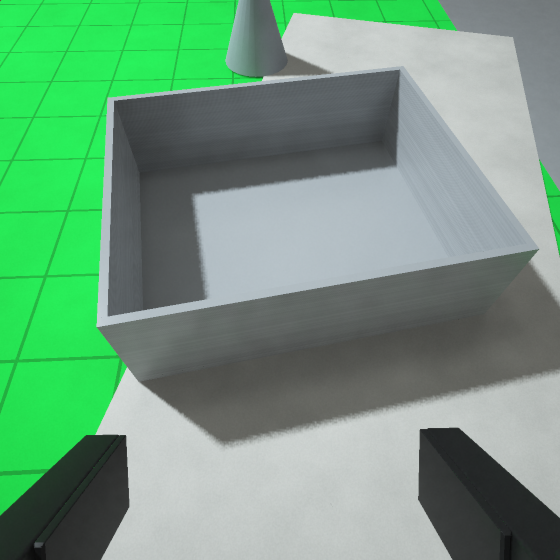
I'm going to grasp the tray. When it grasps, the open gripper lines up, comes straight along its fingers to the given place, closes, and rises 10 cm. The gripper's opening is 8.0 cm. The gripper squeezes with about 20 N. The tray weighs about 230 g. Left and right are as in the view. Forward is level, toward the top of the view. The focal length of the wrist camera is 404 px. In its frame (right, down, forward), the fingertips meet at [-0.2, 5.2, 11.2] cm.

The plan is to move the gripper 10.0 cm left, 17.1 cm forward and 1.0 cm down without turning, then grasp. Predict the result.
The fingers miss it, and close on air.

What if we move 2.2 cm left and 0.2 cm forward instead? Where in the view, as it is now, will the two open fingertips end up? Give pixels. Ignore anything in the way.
[48, 463] and [337, 457]

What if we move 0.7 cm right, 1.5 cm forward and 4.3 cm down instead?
[188, 449] and [395, 444]

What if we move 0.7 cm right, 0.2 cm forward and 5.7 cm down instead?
[191, 492] and [394, 487]
